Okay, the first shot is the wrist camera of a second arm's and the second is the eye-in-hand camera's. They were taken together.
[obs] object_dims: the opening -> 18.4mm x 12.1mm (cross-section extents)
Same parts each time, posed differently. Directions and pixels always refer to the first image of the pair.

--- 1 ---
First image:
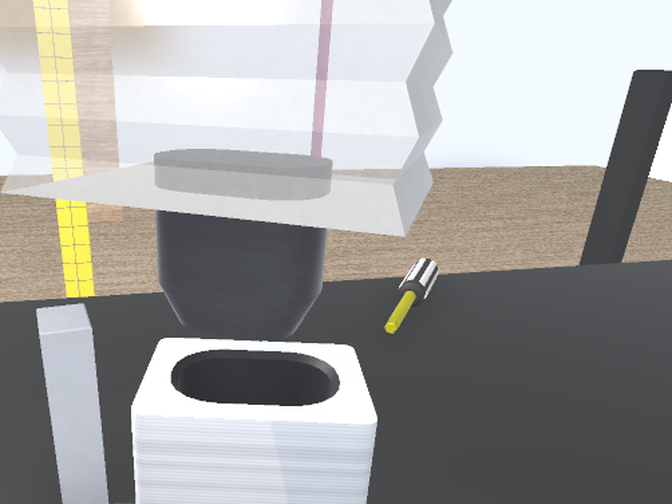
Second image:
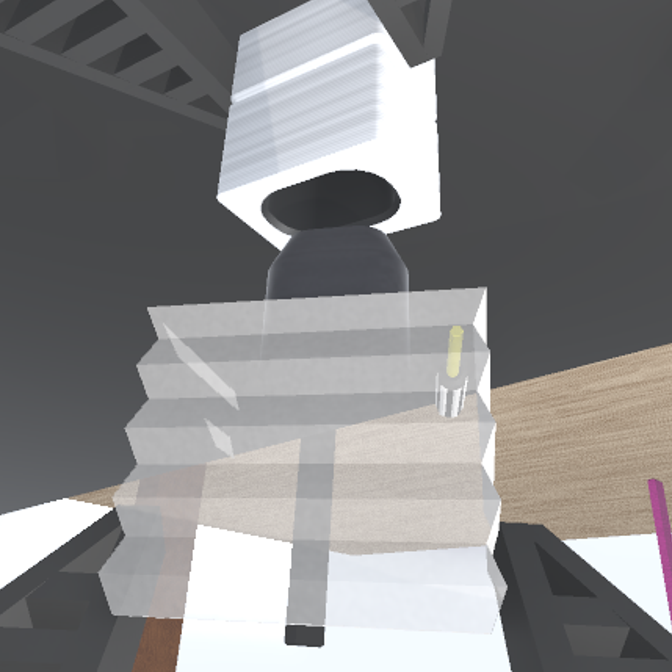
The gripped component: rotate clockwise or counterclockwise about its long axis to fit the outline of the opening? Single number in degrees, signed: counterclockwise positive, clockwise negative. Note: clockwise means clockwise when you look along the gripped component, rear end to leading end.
19
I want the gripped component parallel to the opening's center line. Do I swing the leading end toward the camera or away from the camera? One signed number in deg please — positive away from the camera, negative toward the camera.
0
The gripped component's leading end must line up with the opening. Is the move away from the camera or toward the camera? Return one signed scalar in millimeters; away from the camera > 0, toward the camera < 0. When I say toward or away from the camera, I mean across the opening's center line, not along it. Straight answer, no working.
0.4
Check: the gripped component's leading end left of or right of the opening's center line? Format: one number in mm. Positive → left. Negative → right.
2.2

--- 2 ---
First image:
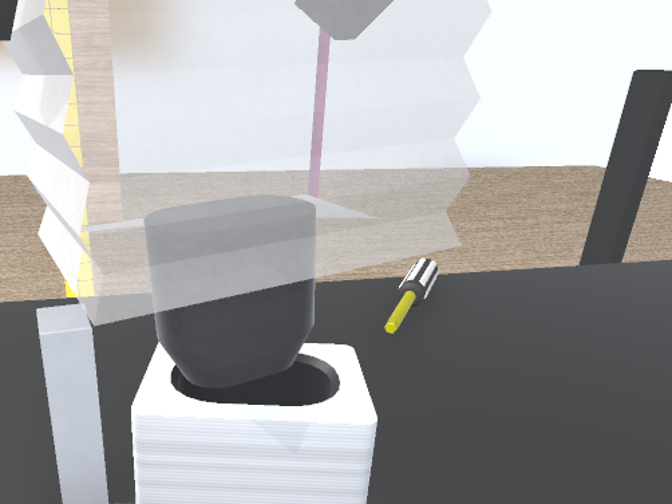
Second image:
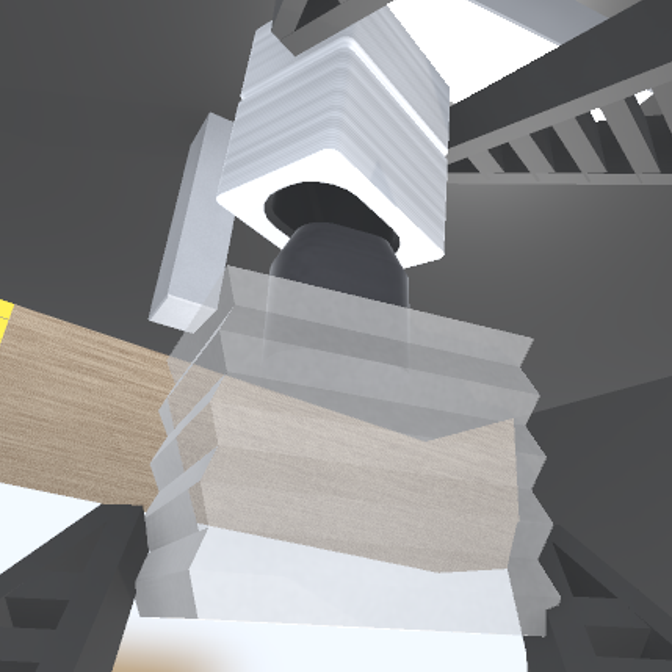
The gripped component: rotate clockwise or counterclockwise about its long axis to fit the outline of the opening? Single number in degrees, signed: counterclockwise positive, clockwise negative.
-28
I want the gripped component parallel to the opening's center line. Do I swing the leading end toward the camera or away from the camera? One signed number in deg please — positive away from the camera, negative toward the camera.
-2
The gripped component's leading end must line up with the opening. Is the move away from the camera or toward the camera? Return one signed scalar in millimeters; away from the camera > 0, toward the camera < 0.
-0.1
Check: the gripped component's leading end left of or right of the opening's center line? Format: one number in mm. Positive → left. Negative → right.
2.0

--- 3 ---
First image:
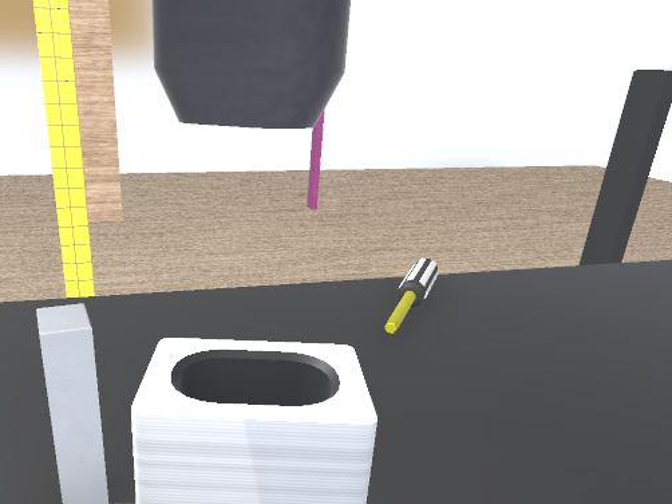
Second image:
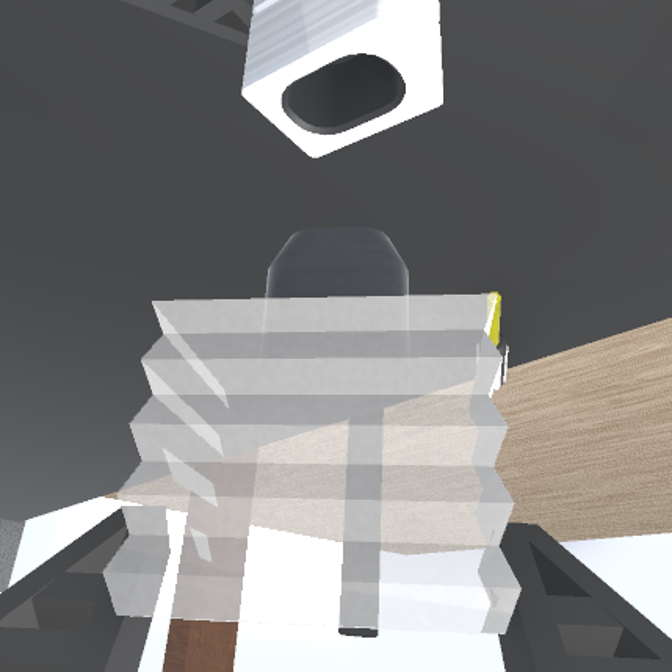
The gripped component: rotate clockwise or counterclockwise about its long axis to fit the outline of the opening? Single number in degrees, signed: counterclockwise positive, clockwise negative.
28
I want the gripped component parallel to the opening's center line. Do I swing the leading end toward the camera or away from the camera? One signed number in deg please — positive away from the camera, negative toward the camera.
0
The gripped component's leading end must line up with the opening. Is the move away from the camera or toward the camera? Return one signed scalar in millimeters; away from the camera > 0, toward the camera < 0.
1.7
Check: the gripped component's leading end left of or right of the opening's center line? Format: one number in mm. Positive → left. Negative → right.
1.9
